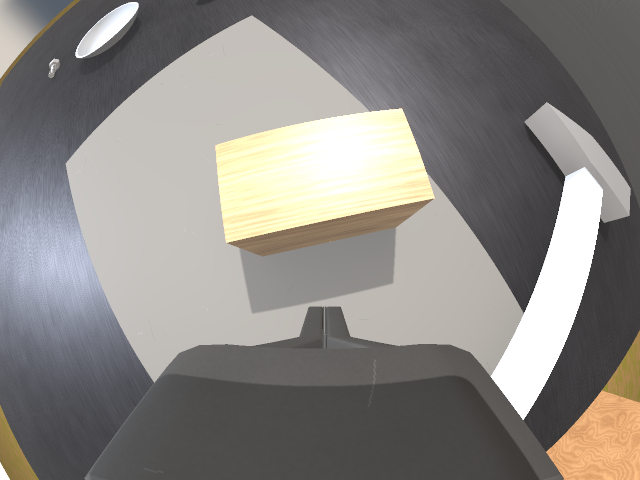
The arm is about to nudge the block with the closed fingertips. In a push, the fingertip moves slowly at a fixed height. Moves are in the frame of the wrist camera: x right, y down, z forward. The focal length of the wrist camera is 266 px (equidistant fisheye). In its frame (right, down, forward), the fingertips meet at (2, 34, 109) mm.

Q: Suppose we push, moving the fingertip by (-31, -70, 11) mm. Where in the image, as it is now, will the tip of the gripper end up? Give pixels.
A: (259, 162)

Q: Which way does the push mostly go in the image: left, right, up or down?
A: up

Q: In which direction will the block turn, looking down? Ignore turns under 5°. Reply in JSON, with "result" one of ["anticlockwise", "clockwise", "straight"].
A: {"result": "clockwise"}

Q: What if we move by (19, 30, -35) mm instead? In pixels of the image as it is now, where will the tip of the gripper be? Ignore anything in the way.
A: (379, 426)

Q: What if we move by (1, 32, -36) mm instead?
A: (329, 436)
